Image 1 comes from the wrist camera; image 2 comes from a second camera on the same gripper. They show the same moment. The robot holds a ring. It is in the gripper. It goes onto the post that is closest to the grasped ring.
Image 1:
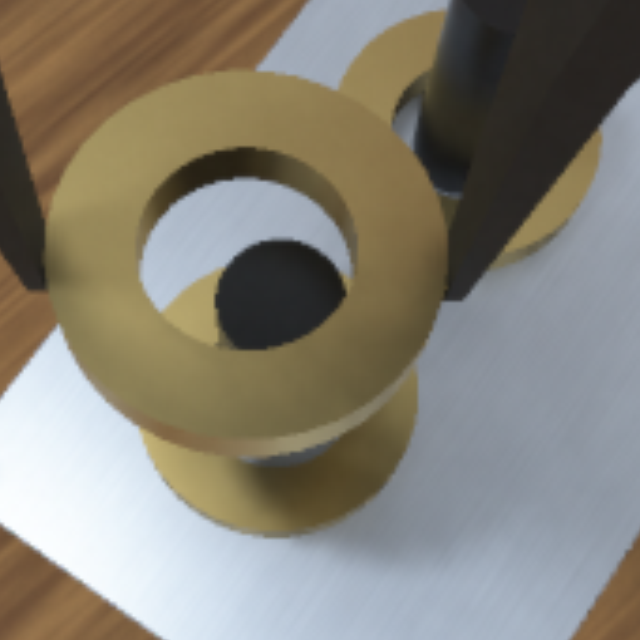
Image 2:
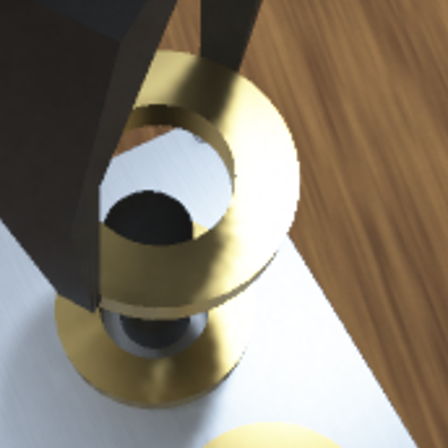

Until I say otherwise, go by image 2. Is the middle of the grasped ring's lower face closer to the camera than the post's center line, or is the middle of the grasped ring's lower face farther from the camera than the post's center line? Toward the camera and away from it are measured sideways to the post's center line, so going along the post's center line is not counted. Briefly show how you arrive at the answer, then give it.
Image 2: leading end at (158, 191), post at (147, 232)
Image 1: leading end at (246, 273), post at (281, 300)
Let g be the gap along the axis, d the offset away from image 2's camera, and s the offset to the right in image 2
s ≈ 2.6 mm
In image 2 it looks 7.4 mm out along the axis: 0.42 g + 0.91 d - 0.02 s = 7.4
In image 1 it looks 3.2 mm out along the axis: 0.36 g - 0.53 d + 0.77 s = 3.2
Solving: g = 9.2 mm, d = 4.0 mm
Answer: Farther
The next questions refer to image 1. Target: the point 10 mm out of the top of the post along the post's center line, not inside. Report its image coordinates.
(282, 273)
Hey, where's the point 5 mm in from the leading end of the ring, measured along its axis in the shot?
(246, 256)
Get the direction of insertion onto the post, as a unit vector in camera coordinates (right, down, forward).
[0.00, 0.20, 0.98]
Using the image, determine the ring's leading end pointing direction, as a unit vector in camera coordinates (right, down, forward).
[-0.02, 0.26, 0.97]
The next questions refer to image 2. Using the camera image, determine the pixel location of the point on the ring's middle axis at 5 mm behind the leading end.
(159, 180)
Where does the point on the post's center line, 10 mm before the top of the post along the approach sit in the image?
(145, 209)
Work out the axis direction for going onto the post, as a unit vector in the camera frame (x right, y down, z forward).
[0.02, 0.30, 0.95]
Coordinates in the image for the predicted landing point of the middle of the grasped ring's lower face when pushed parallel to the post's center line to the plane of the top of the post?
(159, 213)
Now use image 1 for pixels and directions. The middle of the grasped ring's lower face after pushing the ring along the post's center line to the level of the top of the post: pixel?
(247, 299)
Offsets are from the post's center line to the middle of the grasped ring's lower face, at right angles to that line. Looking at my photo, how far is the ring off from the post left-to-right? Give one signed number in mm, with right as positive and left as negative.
-4.8 mm
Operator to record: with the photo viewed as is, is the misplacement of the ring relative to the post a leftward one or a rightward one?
Leftward
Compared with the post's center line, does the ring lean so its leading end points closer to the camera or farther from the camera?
Closer
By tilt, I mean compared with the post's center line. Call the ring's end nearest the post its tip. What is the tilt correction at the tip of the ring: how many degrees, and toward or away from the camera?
3° away from the camera
